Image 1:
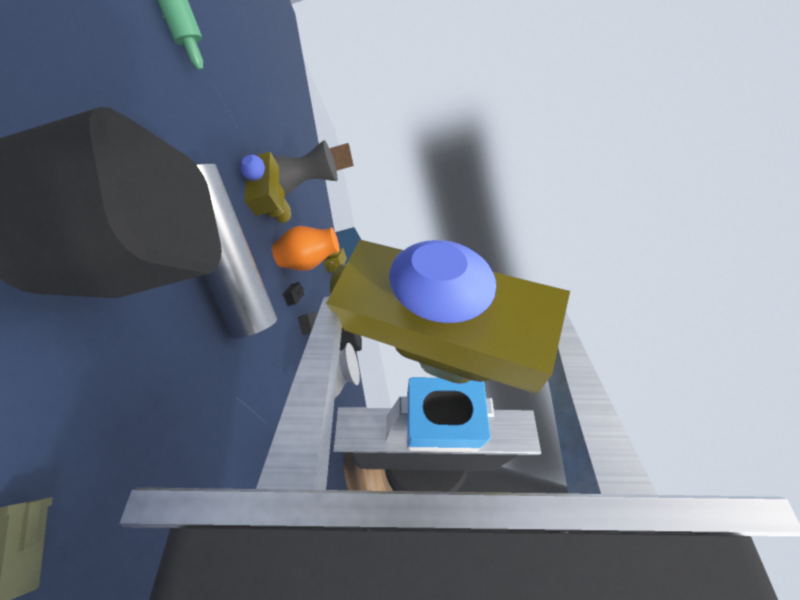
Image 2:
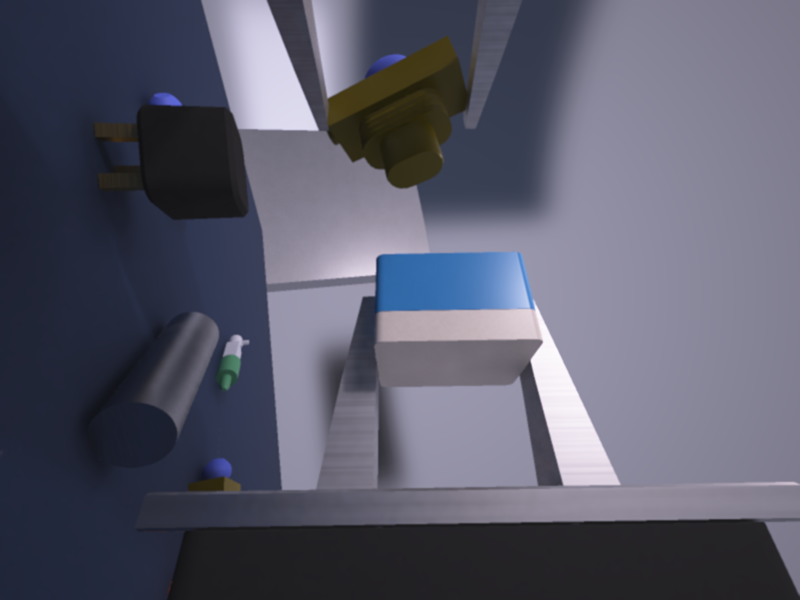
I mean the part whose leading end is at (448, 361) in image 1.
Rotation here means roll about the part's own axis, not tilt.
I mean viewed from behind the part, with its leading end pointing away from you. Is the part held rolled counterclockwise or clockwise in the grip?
clockwise

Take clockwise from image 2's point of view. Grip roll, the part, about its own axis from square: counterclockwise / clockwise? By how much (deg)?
counterclockwise, 21°
